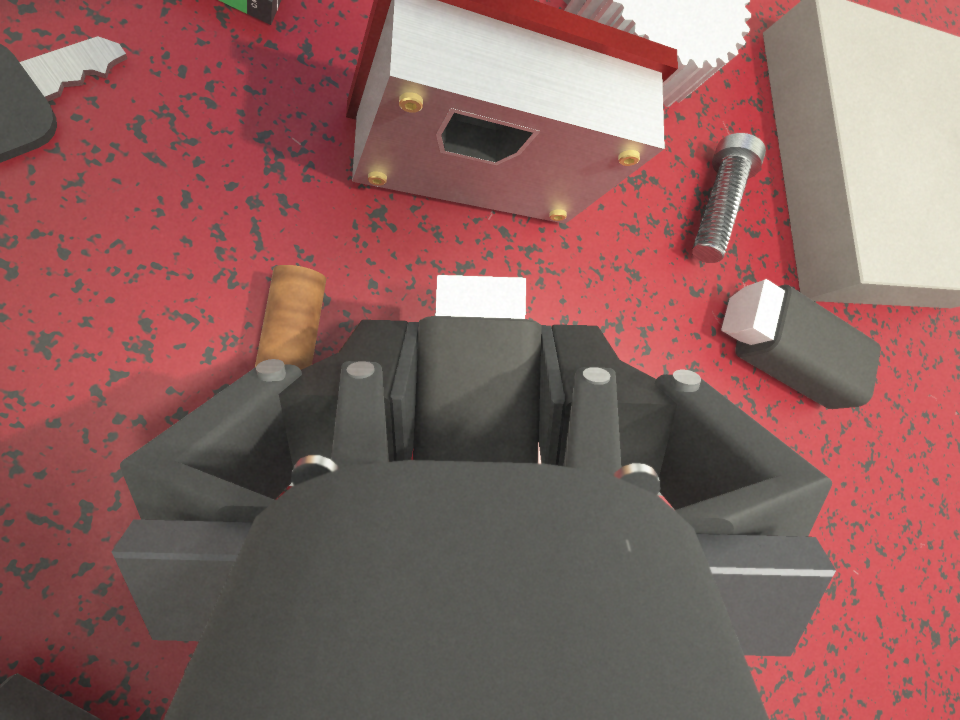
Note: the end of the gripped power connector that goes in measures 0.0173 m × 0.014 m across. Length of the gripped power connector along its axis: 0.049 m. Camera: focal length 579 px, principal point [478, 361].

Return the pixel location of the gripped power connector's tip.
[481, 284]
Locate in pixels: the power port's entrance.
[482, 140]
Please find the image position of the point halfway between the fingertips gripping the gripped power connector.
[478, 359]
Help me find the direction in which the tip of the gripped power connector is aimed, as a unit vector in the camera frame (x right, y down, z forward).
[0.03, -0.99, 0.10]
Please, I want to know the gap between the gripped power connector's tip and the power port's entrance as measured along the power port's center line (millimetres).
34 mm
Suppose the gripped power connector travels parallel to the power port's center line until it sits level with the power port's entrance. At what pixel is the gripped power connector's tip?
[485, 133]
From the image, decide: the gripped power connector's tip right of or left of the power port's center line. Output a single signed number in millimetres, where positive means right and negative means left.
1
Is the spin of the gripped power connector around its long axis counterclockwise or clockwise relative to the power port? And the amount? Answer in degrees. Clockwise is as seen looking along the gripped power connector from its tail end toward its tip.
Counterclockwise, 21°
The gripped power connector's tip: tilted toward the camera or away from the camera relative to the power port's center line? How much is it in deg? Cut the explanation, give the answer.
Toward, 5°
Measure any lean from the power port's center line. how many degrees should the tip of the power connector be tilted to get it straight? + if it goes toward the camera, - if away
-5°
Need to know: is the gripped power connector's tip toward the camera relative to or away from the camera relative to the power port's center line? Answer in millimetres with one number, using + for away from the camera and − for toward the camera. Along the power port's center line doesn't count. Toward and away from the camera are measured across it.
-3
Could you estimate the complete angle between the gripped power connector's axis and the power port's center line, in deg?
5°
